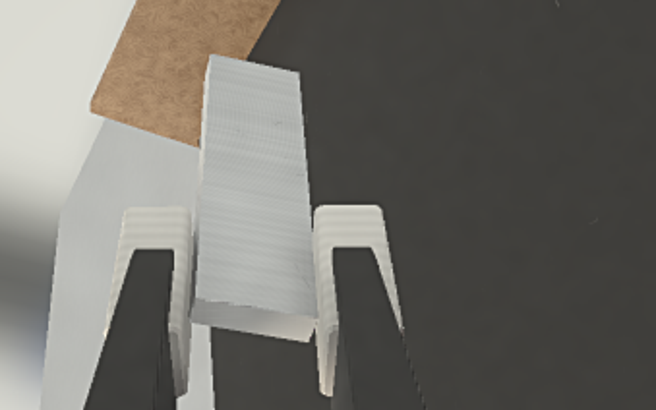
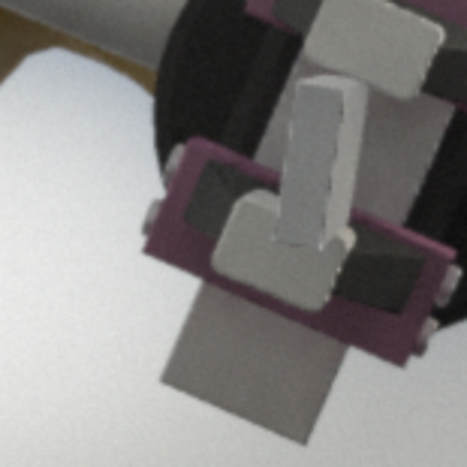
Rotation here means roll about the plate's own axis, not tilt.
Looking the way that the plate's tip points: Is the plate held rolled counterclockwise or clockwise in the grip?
Clockwise
